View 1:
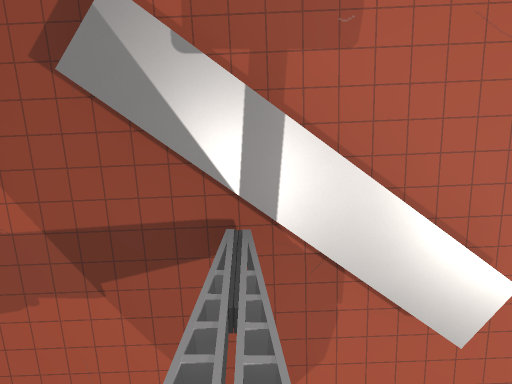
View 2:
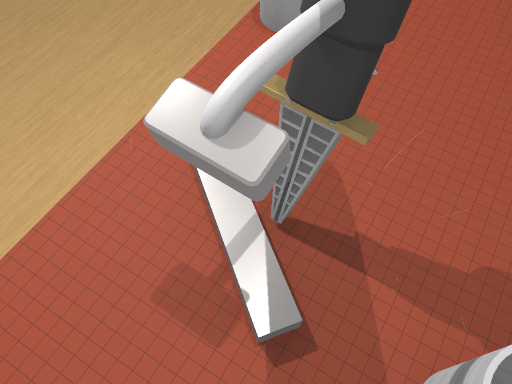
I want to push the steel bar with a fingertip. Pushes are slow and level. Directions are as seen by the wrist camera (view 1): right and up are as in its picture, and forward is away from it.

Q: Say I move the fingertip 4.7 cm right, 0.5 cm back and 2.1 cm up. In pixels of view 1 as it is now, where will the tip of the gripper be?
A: [350, 192]

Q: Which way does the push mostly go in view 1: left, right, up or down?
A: right

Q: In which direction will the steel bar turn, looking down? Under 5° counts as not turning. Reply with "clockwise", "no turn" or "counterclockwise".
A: counterclockwise
